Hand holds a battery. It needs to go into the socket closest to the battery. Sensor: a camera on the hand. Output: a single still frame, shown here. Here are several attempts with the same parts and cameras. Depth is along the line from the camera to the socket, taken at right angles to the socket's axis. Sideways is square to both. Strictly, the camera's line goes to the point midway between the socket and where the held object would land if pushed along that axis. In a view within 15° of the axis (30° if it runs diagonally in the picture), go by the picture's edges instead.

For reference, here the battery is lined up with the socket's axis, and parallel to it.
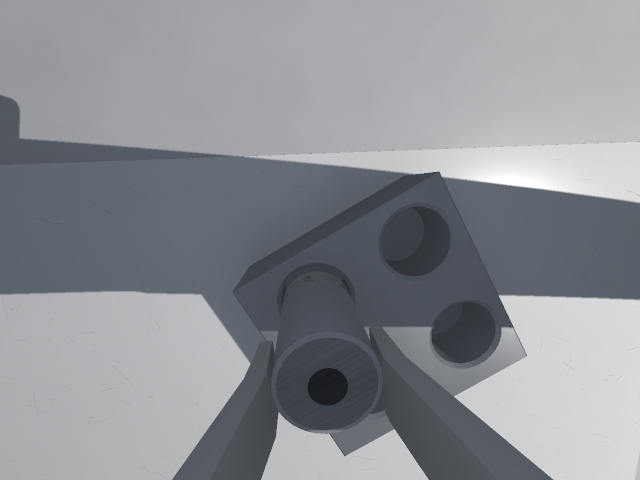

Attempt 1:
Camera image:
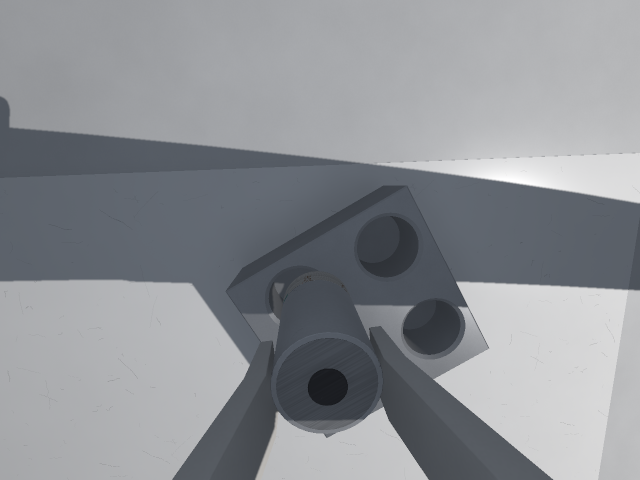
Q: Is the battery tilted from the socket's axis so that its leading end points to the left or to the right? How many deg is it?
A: 0.0°

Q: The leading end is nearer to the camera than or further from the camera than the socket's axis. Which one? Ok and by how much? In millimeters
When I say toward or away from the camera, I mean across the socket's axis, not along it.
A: 6 mm nearer

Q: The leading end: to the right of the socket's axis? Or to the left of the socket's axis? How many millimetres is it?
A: 9 mm right

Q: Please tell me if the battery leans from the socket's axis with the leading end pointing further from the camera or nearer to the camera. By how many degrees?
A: 0.0°
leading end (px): [316, 302]
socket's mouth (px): [299, 299]
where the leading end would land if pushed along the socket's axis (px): [314, 288]
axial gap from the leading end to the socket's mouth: 22 mm

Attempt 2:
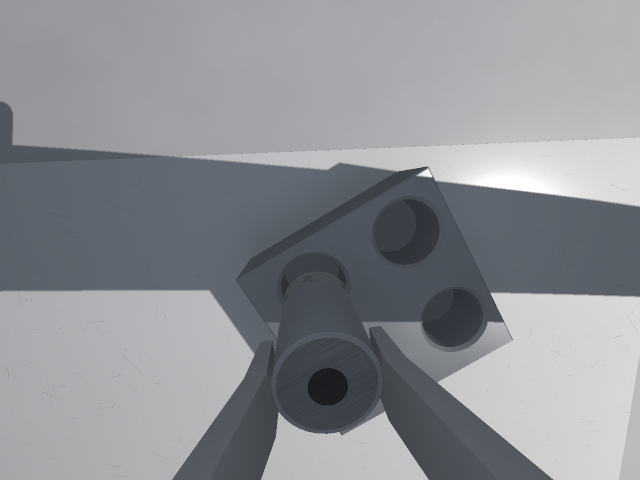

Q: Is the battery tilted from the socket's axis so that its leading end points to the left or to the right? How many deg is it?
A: 0.0°

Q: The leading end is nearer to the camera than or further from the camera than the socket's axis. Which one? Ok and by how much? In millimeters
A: 3 mm further

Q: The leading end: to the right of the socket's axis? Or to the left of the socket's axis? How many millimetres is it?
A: 0 mm

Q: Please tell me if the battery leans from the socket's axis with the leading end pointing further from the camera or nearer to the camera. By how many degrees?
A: 0.0°
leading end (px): [316, 303]
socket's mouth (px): [314, 288]
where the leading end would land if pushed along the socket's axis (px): [315, 293]
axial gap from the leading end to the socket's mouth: 14 mm

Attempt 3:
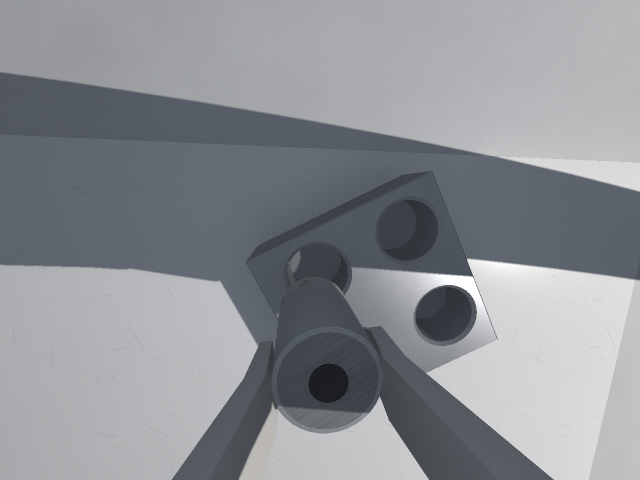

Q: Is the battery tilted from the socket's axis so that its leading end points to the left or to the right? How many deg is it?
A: 2.2° left

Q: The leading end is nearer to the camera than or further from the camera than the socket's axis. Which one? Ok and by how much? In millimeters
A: 9 mm further

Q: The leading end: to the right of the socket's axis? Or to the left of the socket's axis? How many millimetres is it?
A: 5 mm left

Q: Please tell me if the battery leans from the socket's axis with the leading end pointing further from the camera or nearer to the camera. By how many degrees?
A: 3.4° further
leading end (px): [313, 308]
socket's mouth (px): [318, 275]
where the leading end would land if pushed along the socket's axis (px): [311, 291]
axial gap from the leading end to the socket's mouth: 25 mm

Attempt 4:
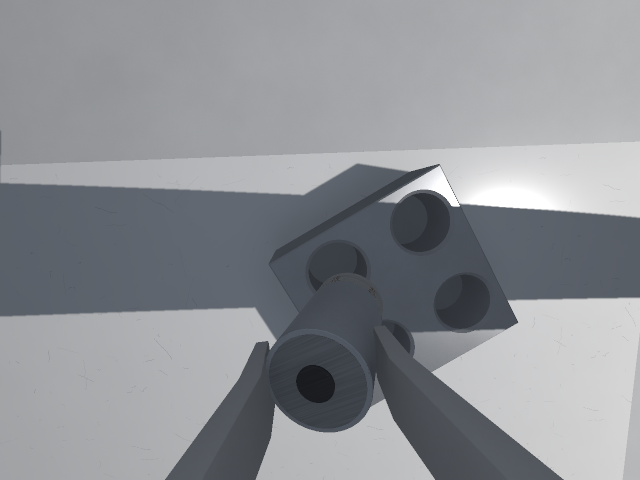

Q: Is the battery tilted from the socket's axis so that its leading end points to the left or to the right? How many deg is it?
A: 16.9° right

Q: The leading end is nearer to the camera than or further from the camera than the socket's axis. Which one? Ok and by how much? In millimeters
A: 8 mm further
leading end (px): [348, 304]
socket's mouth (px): [338, 272]
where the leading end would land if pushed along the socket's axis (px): [340, 285]
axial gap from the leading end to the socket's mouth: 33 mm

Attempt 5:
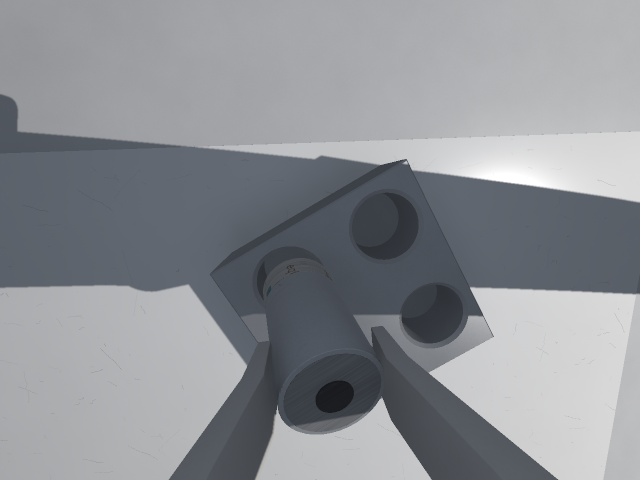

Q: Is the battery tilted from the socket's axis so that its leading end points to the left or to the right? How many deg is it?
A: 11.4° left

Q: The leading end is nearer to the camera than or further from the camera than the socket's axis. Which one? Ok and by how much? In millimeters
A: 2 mm nearer

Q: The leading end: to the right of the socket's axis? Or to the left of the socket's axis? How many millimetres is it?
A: 4 mm right

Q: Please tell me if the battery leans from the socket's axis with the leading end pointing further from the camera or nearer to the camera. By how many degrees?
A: 9.6° nearer
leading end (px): [297, 288]
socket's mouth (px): [290, 283]
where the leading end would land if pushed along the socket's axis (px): [298, 279]
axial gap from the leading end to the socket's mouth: 14 mm

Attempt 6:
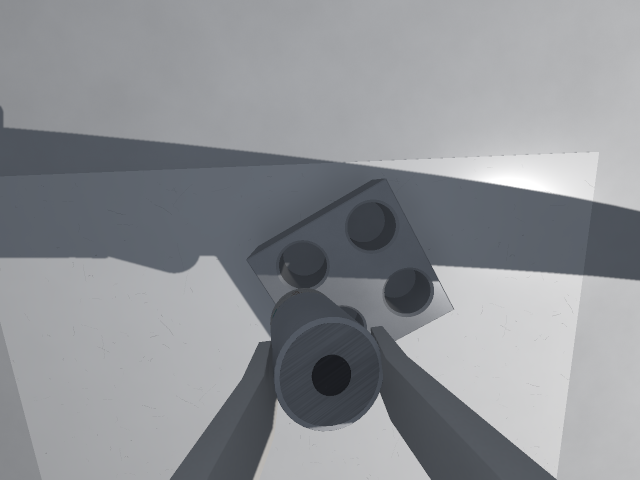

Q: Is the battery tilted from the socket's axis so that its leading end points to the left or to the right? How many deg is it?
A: 8.0° left

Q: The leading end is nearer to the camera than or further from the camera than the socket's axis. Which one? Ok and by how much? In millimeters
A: 7 mm further

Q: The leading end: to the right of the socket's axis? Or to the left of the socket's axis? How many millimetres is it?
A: 3 mm right

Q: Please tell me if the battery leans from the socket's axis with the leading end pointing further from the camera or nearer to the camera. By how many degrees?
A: 12.5° further
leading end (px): [303, 321]
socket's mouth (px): [302, 266]
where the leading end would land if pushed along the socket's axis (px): [306, 276]

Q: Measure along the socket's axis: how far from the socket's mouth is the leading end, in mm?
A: Can't tell exactly at this size: about 54 to 77 mm. A closer look would settle it.

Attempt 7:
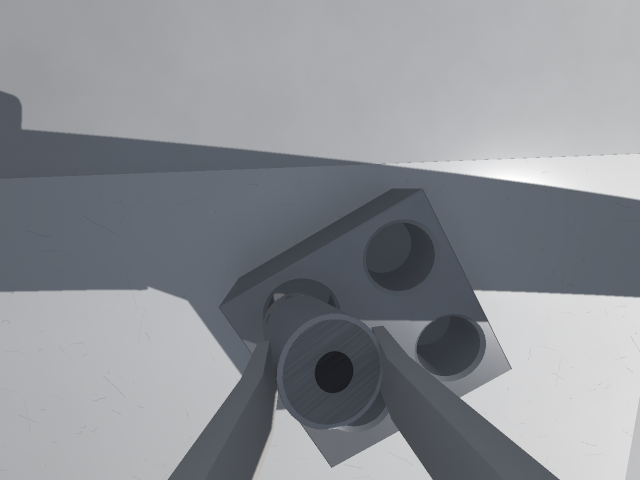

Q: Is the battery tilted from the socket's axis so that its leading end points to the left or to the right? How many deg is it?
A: 11.0° left

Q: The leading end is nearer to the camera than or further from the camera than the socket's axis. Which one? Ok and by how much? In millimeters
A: 3 mm further

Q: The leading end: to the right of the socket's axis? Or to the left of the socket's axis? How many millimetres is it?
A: 3 mm left

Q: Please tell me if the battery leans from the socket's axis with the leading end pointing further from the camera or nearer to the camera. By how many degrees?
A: 14.6° further
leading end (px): [296, 326]
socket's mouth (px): [302, 315]
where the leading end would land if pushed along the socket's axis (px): [296, 321]
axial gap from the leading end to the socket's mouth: 5 mm
